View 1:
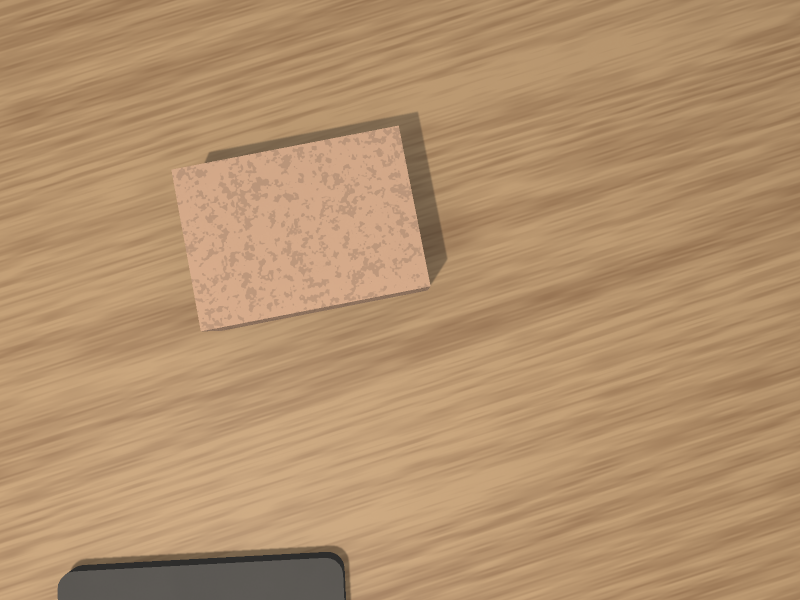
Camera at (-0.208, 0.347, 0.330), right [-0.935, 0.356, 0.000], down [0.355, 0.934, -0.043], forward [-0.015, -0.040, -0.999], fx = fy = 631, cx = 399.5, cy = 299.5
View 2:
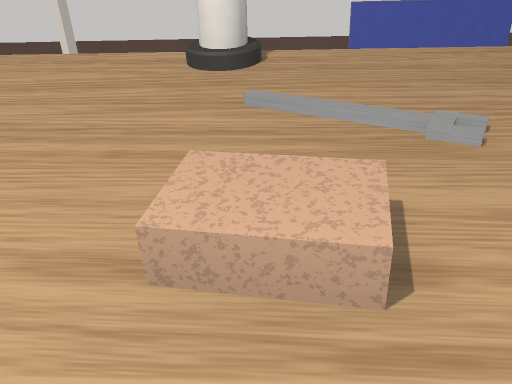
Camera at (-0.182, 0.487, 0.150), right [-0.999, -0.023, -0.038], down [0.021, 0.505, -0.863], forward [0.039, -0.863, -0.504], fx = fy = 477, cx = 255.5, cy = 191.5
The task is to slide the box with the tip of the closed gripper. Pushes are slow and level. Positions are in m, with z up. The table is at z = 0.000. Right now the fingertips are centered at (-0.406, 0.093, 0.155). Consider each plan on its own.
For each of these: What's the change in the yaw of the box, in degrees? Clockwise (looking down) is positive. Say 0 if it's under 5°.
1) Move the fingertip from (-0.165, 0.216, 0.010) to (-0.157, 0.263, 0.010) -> -17
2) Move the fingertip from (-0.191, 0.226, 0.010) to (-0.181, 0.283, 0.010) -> 0
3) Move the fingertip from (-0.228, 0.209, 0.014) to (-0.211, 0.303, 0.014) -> 42
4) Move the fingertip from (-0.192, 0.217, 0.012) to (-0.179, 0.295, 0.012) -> 0
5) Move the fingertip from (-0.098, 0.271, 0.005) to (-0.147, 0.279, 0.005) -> 0
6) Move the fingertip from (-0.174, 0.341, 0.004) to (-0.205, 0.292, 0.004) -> -20
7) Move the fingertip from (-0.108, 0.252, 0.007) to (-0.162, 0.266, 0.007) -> 8
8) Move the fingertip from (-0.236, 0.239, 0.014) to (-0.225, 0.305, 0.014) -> 42
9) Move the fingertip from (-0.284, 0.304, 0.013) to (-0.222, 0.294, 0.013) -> 0
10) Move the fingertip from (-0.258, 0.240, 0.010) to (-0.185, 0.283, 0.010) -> 12
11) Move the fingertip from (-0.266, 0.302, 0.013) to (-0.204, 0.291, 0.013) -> 0
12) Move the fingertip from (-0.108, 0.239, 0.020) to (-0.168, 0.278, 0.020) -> 0
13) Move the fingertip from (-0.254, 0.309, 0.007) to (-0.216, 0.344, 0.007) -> 22
